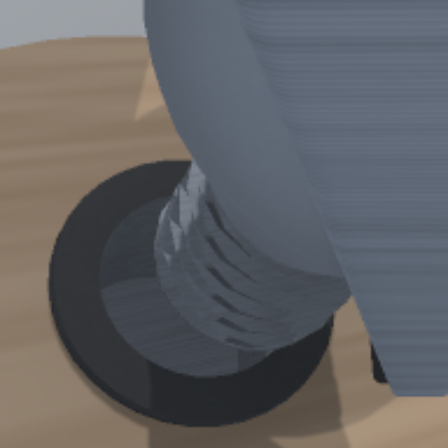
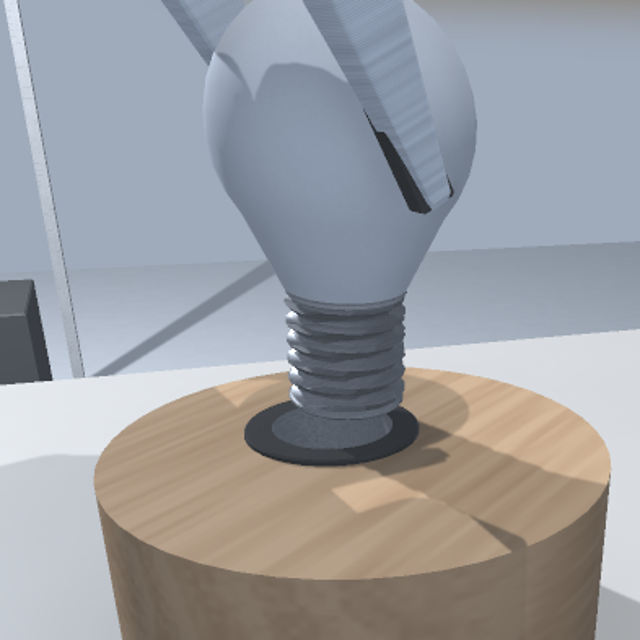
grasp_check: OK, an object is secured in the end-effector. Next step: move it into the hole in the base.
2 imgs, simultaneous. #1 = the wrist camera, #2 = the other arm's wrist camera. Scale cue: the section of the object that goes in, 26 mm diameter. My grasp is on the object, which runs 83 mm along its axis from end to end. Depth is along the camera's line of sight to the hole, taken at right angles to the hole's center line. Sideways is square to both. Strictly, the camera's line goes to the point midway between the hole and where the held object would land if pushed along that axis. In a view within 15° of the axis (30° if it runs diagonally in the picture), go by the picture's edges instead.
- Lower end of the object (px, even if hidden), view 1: [248, 261]
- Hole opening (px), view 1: [202, 280]
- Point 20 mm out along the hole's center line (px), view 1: [249, 205]
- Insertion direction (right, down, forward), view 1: [-0.43, 0.56, 0.71]
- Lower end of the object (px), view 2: [347, 398]
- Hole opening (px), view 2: [332, 424]
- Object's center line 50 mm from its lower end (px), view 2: [343, 165]
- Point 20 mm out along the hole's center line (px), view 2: [328, 337]
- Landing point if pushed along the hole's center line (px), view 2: [348, 418]
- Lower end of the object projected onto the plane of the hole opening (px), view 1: [236, 278]
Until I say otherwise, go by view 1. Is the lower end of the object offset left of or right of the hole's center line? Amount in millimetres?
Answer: Right, 4 mm
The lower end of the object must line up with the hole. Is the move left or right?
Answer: Left
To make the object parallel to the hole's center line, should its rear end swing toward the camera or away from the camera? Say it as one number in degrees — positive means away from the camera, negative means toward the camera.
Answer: 3
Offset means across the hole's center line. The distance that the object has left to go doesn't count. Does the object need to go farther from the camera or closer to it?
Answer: Closer to the camera, by 3 mm.
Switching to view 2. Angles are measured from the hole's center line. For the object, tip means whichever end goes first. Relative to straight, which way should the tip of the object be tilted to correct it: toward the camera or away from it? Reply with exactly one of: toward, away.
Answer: toward
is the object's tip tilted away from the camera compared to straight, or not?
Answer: yes
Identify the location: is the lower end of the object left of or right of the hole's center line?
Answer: Right
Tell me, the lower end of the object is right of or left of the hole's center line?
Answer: Right
